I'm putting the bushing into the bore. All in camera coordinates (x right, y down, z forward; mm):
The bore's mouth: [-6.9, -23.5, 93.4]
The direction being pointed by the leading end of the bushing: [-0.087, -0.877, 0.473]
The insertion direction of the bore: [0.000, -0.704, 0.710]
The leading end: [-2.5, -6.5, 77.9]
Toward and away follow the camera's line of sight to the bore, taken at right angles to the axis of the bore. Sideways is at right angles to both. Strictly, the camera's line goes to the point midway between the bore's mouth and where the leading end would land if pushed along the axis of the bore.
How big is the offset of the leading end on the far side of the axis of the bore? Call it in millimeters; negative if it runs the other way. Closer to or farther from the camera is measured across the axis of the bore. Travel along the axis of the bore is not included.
+0.7
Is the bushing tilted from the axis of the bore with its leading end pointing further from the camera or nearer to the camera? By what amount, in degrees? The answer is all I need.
nearer, 16 deg
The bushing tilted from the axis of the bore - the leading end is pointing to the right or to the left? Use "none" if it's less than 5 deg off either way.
left
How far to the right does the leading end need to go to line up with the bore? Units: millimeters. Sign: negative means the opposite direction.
-4.4
